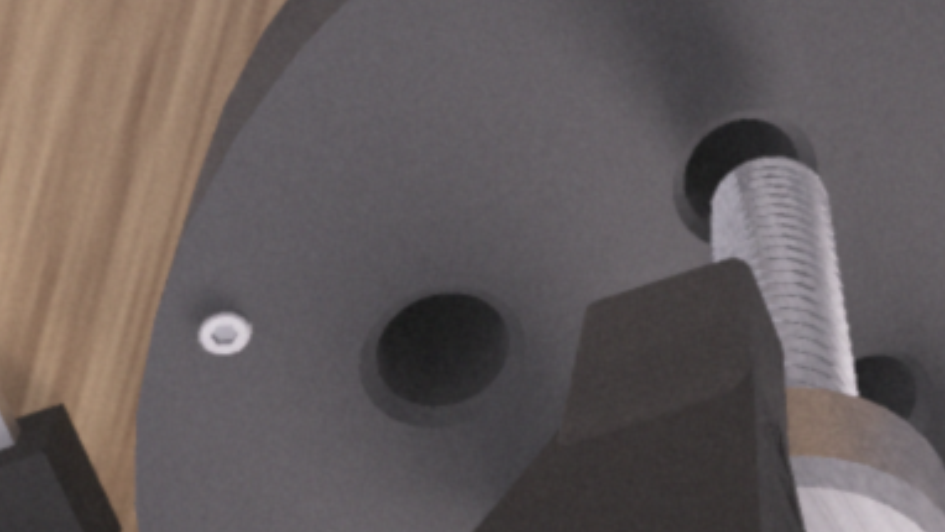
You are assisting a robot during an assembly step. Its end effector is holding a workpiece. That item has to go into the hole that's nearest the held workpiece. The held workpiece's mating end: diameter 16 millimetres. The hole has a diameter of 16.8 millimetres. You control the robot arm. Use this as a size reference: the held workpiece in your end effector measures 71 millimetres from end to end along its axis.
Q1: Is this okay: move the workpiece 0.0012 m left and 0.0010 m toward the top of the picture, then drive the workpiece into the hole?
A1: No. Swing the workpiece's tail end 15.5° right and 2.5° toward the top of the picture, pivoting on its tip. Then make that move, and push it straight in.
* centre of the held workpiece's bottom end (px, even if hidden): [770, 207]
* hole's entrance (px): [746, 180]
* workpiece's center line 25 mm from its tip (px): [775, 309]
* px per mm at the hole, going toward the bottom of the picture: 6.6
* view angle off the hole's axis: 28.1°
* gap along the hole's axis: 0.0074 m
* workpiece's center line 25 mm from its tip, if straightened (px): [833, 294]
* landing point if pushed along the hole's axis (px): [755, 185]
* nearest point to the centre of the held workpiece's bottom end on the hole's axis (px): [761, 201]
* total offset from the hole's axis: 0.0016 m
